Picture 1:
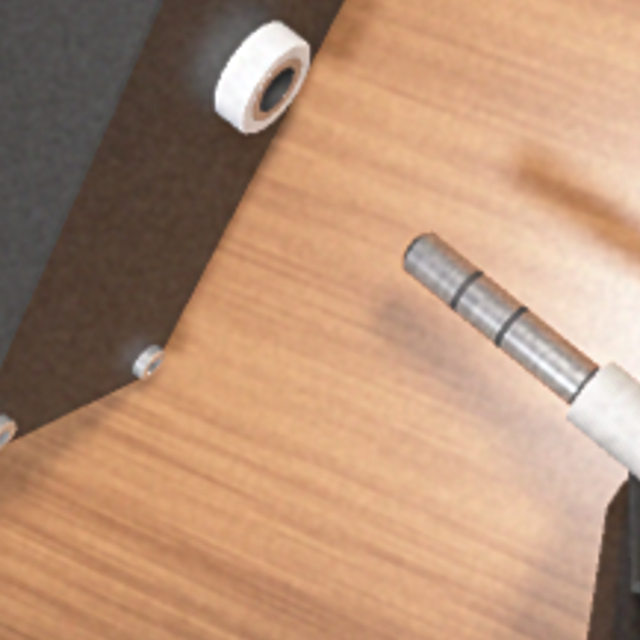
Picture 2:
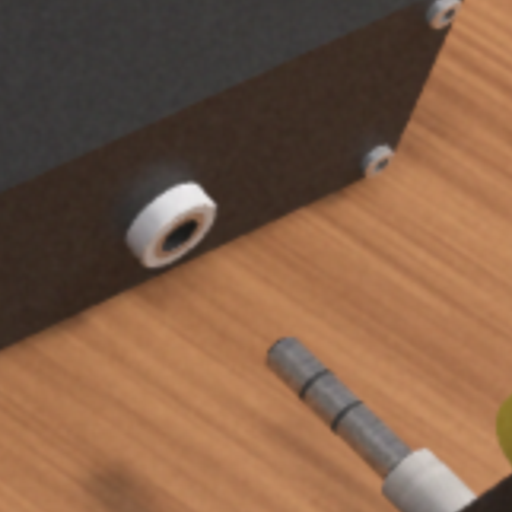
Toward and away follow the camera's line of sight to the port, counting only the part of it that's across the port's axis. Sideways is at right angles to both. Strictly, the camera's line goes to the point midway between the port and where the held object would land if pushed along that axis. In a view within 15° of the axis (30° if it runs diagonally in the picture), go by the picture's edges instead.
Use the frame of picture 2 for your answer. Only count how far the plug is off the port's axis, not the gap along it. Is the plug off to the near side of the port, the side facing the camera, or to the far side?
near

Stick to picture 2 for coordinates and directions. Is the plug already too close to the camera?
Yes

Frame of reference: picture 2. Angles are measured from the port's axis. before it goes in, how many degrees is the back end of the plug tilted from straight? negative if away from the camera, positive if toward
+3°

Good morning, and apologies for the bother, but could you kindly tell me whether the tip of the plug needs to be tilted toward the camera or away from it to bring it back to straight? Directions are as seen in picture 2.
Toward

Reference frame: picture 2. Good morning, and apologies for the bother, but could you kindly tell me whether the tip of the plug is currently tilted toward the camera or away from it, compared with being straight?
Away

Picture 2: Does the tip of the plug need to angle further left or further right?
Further right

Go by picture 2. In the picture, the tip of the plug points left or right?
left

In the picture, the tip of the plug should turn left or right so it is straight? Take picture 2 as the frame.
right
